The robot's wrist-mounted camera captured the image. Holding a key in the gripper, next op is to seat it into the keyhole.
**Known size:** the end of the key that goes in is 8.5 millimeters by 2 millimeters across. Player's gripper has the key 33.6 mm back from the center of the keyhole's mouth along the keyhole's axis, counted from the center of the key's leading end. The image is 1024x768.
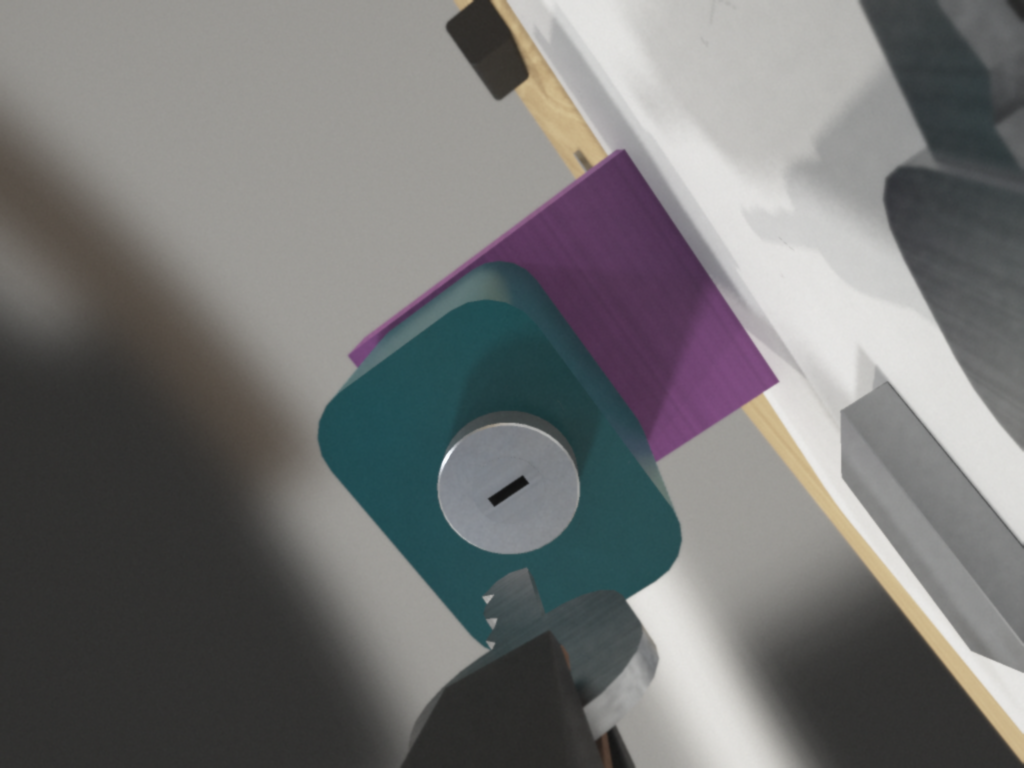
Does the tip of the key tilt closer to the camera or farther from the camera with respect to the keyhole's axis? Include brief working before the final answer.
If it were straight, the key would be seen about 30° from end-on
It's seen about 15° from end-on
Its back end leans 30 - 15 = 15° closer to the camera, so its tip points farther from the camera
=> farther

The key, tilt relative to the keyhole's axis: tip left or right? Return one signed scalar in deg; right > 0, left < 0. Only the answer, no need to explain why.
-4

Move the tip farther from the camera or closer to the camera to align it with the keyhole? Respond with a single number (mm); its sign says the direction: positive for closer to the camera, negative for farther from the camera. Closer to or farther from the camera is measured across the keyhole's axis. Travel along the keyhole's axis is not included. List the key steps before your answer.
Tip at x=506, y=582, keyhole at x=508, y=491
Gap along the axis ≈ 33.6 mm
Pushed straight in, it lands at x=512, y=495
Its miss has a component of 4.1 px farther from the camera
Scale that way ≈ 4.64 px/mm
Offset = 4.1 / 4.64 = 0.9 mm
=> +0.9

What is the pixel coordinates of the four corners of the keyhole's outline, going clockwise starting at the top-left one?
x=487, y=498, x=522, y=474, x=529, y=483, x=494, y=506

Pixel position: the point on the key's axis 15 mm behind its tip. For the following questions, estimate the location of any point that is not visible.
x=511, y=611

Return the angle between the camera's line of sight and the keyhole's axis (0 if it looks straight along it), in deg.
24

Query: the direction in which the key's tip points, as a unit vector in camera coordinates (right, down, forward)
[-0.06, -0.03, 1.00]

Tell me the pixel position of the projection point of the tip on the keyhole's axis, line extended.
x=501, y=577
